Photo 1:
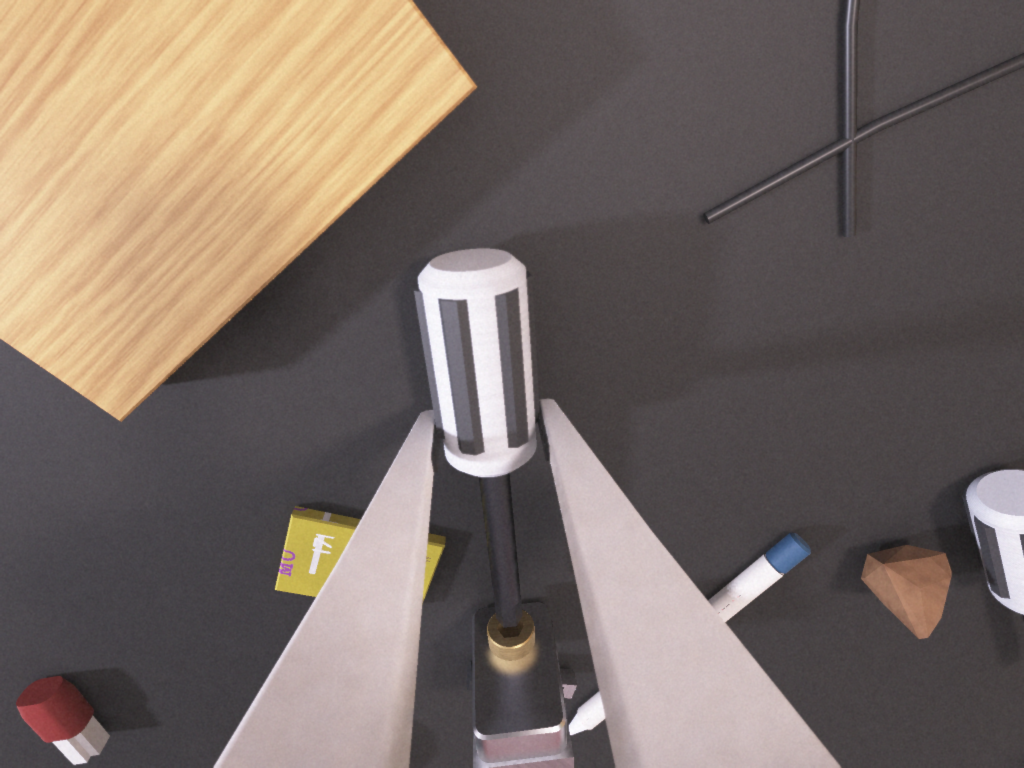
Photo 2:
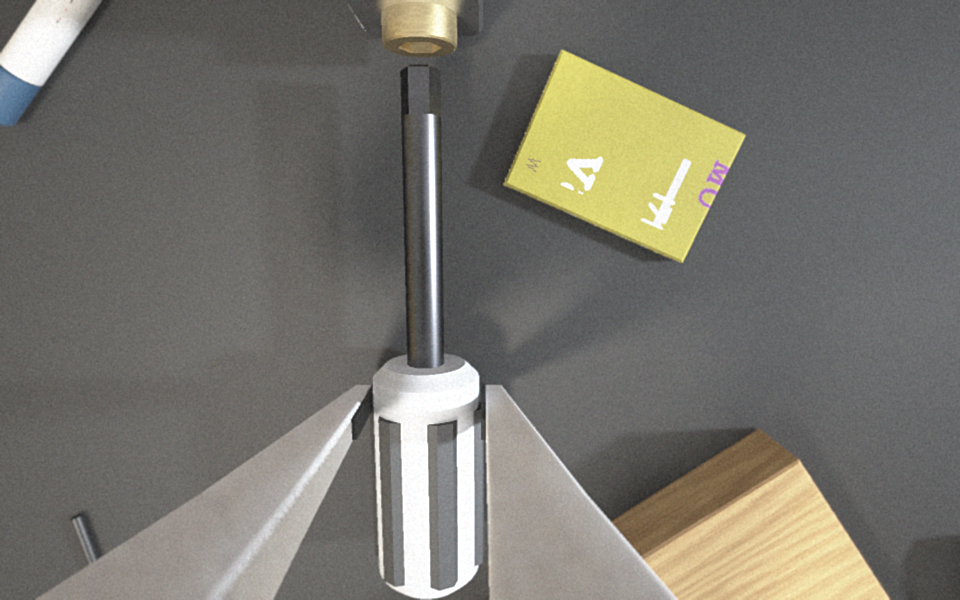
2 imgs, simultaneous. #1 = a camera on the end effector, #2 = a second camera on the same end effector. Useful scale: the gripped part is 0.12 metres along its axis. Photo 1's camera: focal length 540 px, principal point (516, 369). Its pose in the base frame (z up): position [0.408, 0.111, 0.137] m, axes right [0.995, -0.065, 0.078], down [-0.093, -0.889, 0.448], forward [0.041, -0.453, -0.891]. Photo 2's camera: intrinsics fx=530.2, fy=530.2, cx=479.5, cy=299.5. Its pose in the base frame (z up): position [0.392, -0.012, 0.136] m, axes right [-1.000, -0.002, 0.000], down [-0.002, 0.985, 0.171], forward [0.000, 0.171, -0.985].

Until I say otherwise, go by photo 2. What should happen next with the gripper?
It's lined up and straight, so slide it straight in.
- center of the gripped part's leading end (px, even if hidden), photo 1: (509, 617)
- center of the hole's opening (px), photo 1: (510, 626)
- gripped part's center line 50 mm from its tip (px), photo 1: (496, 499)
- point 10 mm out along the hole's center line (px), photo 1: (508, 605)
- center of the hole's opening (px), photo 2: (419, 47)
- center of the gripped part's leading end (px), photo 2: (420, 68)
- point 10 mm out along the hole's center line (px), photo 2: (420, 97)
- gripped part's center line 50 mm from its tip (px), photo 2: (424, 298)
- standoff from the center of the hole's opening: 4.2 mm
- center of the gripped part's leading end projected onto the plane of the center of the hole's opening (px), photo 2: (419, 47)
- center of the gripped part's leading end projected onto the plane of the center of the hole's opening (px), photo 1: (510, 626)
